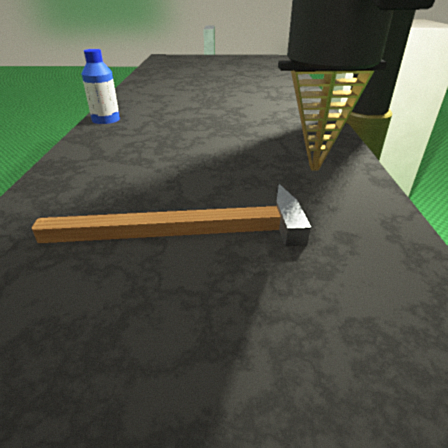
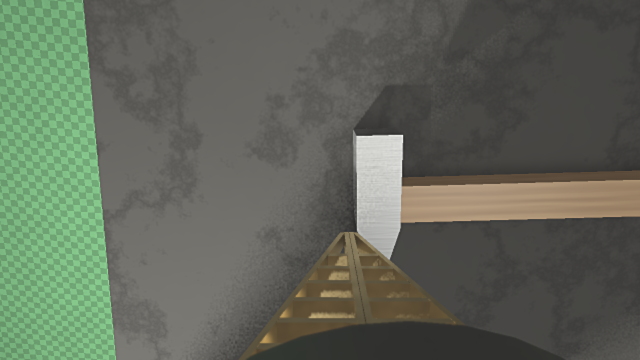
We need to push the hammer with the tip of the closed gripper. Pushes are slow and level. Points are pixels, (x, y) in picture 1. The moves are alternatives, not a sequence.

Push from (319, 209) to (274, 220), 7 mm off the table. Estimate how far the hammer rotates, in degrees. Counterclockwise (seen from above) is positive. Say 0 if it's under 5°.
0

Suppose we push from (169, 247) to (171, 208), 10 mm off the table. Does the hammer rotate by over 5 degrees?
Yes

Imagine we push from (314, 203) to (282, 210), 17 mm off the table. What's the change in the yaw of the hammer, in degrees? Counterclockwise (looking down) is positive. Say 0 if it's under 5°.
0

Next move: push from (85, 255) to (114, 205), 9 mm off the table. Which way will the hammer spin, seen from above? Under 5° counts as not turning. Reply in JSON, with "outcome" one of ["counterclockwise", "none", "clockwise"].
{"outcome": "clockwise"}

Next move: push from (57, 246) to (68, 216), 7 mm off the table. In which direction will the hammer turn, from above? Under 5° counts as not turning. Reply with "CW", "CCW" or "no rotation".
CW

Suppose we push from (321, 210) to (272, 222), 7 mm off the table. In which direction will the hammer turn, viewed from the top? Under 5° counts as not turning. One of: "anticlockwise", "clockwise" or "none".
none

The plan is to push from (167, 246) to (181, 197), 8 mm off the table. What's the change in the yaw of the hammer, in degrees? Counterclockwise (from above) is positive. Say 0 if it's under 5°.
-32

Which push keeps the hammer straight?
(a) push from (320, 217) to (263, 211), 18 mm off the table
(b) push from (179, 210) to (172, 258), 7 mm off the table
(a)

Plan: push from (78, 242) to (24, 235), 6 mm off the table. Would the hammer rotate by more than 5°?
No.

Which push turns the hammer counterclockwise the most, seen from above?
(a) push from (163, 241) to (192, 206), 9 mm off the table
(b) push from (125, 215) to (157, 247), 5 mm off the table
(b)
